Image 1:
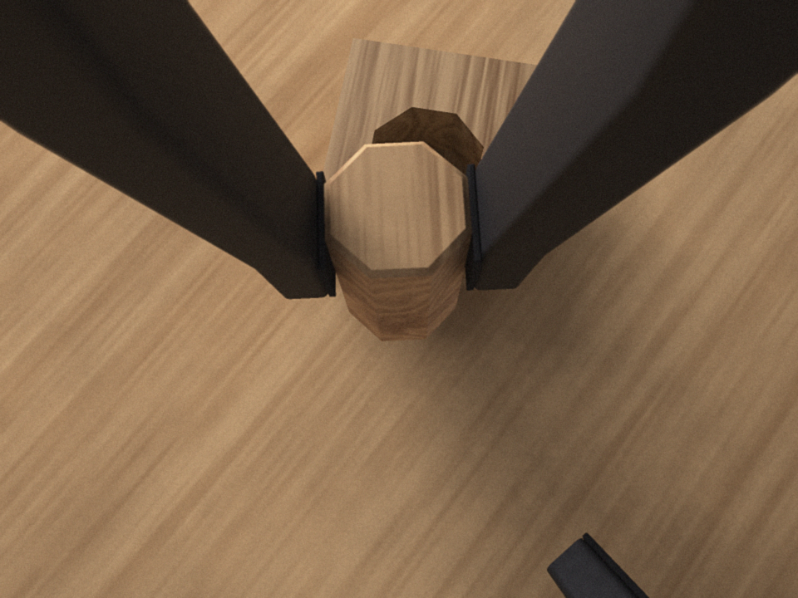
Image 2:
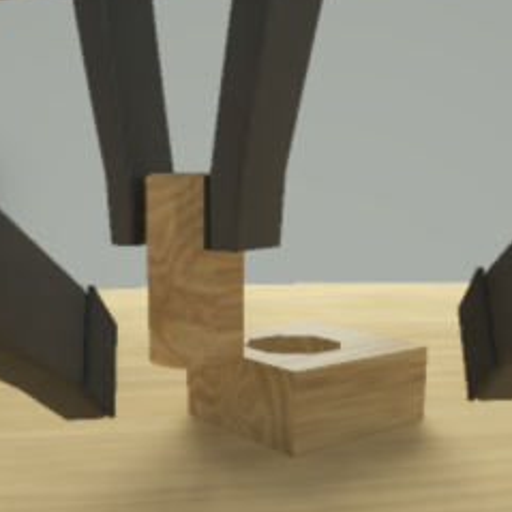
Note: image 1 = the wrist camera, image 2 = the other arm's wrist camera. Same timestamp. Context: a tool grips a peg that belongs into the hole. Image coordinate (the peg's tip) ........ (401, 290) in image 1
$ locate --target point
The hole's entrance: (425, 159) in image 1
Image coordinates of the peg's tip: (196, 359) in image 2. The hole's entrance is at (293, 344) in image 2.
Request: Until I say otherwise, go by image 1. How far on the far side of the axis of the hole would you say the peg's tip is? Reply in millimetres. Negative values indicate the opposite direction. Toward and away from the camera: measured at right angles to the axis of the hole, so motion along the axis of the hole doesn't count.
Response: -36
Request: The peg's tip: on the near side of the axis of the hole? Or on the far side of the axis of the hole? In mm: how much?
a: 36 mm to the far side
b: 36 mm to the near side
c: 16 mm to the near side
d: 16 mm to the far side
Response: b
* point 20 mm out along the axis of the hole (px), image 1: (427, 119)
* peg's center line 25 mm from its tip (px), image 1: (399, 256)
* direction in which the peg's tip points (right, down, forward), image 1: [0.02, 0.28, 0.96]
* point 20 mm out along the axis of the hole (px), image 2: (294, 279)
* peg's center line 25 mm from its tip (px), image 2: (195, 270)
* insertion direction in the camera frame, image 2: [-0.01, 0.96, 0.29]
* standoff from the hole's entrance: 0 mm
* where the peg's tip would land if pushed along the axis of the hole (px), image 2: (196, 360)
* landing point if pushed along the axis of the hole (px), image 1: (401, 290)
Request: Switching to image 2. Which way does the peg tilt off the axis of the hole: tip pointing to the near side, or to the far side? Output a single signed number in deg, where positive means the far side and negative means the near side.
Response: -1
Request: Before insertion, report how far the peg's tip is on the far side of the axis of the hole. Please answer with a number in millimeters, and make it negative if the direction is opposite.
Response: -22
